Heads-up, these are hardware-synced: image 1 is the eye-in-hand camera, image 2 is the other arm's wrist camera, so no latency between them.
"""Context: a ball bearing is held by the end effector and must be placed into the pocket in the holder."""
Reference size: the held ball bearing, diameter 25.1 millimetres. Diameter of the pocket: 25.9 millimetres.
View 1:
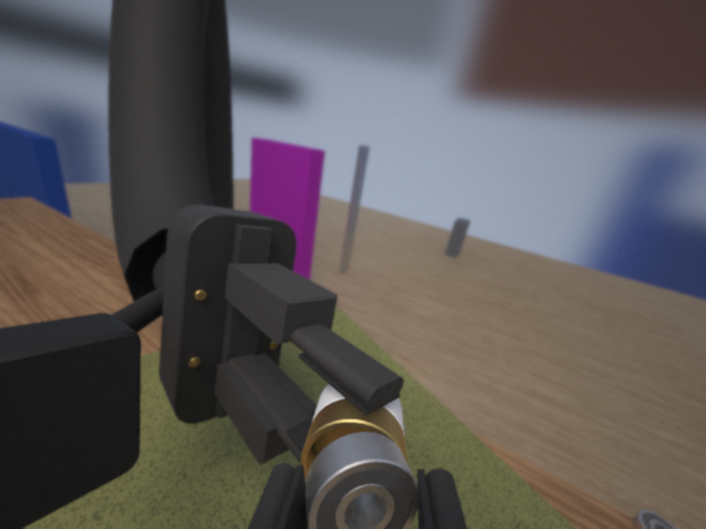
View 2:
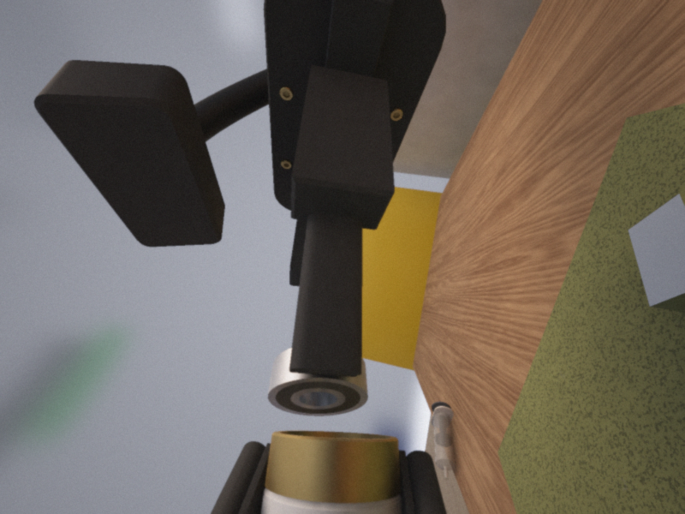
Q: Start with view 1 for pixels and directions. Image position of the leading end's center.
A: [357, 478]
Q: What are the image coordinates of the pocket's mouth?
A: [353, 468]
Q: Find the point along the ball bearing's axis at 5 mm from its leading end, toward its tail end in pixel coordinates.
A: [361, 497]
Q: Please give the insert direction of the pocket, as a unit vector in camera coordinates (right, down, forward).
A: [0.09, -0.18, 0.98]
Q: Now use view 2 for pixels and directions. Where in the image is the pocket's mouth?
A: [335, 434]
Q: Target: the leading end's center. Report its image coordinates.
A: [318, 399]
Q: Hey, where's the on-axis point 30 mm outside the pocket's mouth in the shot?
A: [340, 311]
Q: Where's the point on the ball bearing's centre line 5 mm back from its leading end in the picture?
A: [319, 379]
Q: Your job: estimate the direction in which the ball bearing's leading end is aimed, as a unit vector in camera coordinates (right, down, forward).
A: [0.02, 0.69, -0.72]
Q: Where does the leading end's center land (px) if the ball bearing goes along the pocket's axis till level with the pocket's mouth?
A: [315, 433]
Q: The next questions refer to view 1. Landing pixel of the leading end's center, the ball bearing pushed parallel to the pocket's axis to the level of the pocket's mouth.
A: [359, 454]
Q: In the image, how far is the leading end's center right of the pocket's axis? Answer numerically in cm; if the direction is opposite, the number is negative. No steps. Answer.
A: 0.1
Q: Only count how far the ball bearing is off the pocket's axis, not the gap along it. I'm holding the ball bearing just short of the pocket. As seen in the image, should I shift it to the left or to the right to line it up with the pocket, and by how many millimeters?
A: To the left, 1 mm
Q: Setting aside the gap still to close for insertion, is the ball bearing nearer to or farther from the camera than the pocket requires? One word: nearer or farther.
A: nearer
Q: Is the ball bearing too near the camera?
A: Yes
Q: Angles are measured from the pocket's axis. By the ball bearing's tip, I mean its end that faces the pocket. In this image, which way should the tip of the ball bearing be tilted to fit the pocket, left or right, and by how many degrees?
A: Right, 17.1 degrees
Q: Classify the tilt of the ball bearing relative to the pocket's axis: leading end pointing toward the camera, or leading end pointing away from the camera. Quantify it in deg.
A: away, 2.8°
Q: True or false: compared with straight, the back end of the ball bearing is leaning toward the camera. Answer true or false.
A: true
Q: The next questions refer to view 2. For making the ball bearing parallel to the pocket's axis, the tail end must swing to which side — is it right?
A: yes
